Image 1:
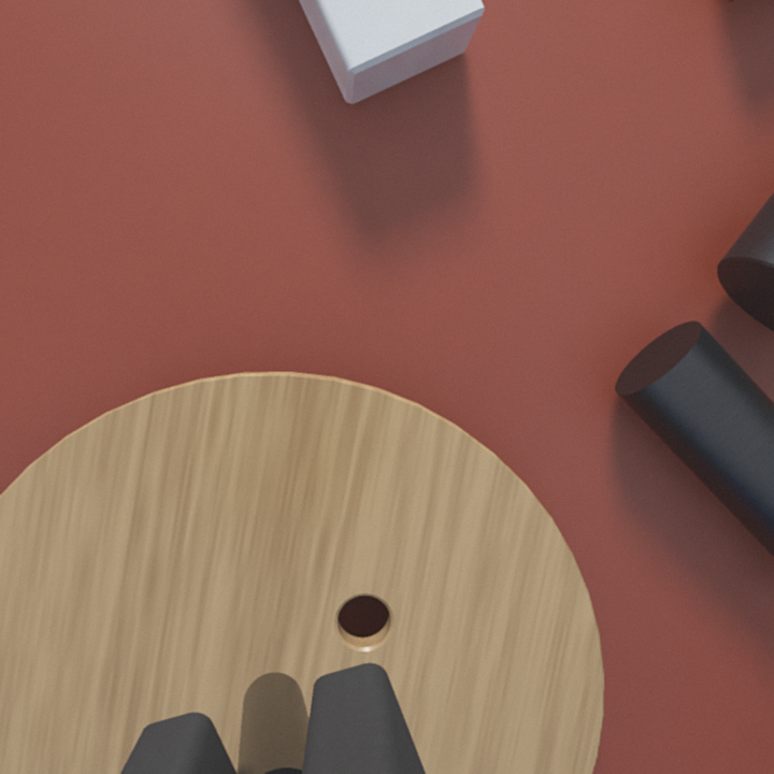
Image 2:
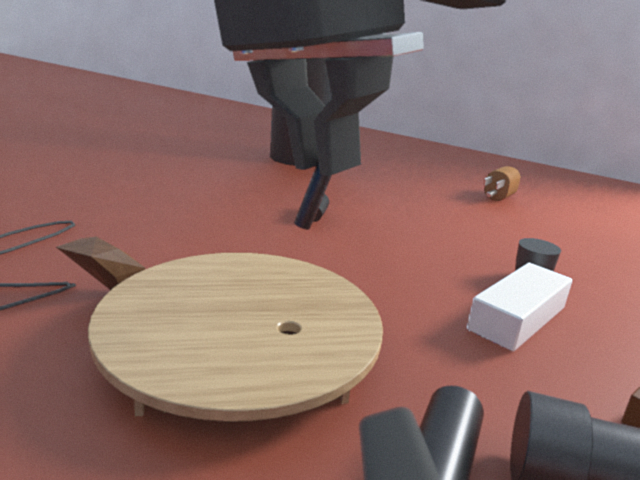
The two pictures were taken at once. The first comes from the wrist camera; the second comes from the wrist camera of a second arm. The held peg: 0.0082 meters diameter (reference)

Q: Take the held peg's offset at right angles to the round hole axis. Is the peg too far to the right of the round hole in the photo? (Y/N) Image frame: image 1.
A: N
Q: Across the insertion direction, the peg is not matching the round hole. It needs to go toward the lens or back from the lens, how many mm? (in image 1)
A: Back from the lens, 7.4 mm.
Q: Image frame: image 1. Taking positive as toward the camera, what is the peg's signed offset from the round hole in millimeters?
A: +7.4 mm
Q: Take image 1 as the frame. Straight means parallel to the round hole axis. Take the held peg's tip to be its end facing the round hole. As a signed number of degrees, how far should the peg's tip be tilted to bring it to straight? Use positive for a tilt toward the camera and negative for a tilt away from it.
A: +15°
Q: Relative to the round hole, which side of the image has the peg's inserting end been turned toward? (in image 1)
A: Left
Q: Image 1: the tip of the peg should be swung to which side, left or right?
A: right
